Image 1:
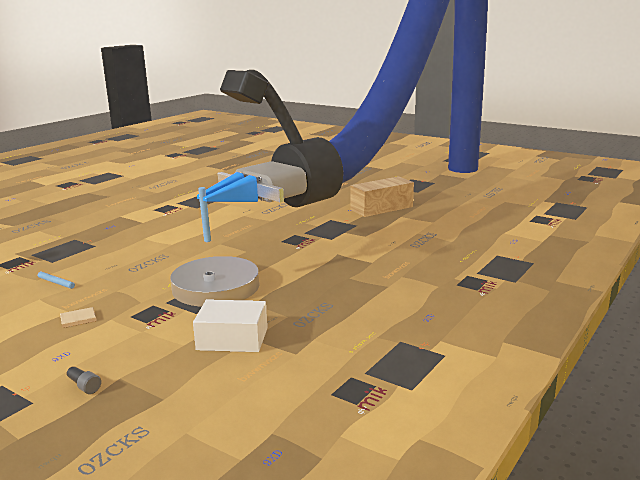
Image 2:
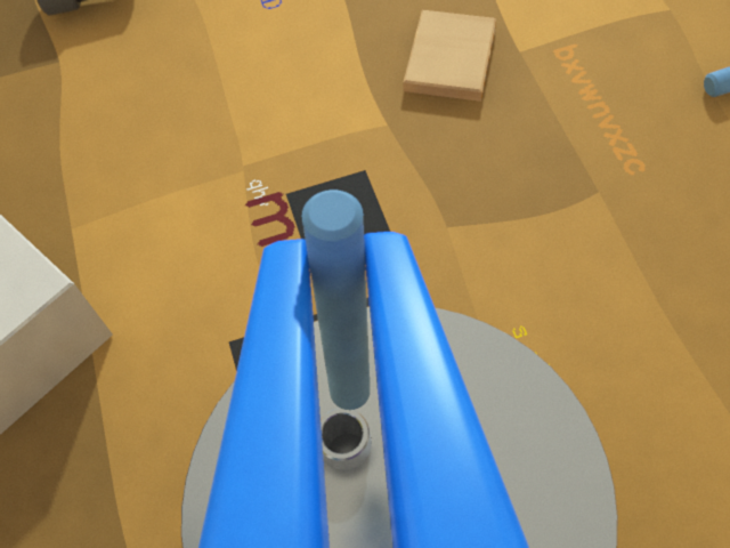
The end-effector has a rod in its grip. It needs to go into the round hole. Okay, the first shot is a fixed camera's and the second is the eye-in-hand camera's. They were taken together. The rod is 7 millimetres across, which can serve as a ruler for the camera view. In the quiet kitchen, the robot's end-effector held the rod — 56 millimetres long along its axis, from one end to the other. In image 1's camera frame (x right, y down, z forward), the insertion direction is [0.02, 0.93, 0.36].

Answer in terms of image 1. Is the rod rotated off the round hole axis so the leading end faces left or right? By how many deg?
right, 1°
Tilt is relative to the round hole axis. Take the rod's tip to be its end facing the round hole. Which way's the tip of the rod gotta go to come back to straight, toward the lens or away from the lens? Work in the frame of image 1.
Away
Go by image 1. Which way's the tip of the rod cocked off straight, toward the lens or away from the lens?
Toward
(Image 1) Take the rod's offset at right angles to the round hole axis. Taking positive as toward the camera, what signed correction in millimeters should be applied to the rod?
+5 mm
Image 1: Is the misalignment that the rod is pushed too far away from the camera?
Yes
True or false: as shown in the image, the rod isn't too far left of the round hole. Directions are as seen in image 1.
True
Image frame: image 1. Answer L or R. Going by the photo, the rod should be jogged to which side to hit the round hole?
L
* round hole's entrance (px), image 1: [209, 273]
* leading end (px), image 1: [207, 241]
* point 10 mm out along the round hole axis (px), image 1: [208, 264]
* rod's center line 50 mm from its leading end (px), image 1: [202, 193]
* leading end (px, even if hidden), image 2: [350, 392]
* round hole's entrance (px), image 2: [342, 433]
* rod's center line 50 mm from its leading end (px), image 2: [334, 239]
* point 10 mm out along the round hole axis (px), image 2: [337, 417]
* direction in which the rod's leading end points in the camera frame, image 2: [0.01, 0.49, 0.87]
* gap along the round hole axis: 33 mm
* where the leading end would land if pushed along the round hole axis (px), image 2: [362, 450]
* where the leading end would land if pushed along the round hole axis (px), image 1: [210, 271]
